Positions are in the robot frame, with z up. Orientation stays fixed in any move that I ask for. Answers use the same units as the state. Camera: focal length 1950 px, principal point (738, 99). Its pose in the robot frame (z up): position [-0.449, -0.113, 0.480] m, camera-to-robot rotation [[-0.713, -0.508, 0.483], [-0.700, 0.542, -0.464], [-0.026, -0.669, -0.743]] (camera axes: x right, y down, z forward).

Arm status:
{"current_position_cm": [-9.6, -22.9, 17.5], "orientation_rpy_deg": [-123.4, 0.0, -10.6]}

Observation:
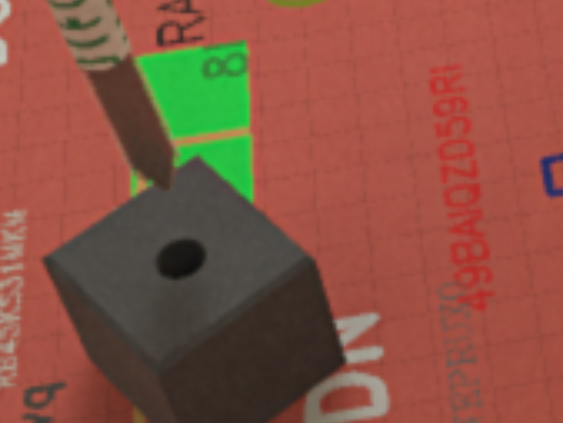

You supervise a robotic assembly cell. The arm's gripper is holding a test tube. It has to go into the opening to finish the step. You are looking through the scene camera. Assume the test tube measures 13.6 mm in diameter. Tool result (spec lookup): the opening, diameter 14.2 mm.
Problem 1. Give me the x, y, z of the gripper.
[-9.6, -22.9, 17.5]
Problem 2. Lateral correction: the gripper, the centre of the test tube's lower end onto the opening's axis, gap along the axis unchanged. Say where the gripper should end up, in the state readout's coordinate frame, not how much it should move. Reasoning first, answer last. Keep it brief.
Now at [-9.6, -22.9, 17.5]
Move by [-0.3, 0.4, 0.0]
x: -9.6 - 0.3 = -9.9
y: -22.9 + 0.4 = -22.5
z: 17.5 + 0.0 = 17.5
So: [-9.9, -22.5, 17.5]
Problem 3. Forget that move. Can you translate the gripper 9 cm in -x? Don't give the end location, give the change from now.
[-9.0, 0.0, 0.0]
